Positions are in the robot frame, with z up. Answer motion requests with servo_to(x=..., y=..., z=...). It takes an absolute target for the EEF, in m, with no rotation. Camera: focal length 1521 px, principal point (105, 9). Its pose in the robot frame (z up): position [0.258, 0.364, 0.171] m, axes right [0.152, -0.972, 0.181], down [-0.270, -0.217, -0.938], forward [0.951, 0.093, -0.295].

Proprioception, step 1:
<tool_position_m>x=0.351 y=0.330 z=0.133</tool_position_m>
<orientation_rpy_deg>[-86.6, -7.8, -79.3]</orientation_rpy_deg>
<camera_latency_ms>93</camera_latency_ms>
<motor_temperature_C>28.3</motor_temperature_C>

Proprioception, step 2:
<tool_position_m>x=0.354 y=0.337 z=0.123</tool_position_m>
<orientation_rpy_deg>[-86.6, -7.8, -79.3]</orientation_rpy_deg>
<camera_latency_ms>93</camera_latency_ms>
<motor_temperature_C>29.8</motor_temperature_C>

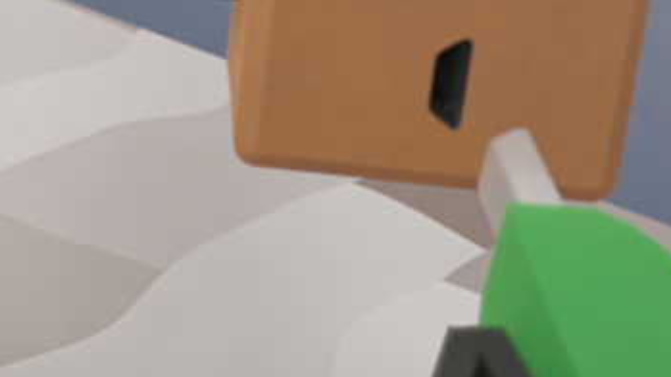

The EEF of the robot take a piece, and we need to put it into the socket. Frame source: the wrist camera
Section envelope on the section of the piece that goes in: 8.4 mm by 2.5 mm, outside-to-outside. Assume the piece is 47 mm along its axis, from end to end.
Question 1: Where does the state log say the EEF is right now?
x=0.354 y=0.337 z=0.123
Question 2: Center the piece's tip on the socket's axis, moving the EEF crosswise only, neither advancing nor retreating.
servo_to(x=0.354, y=0.337, z=0.123)
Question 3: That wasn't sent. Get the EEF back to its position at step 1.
servo_to(x=0.351, y=0.330, z=0.133)
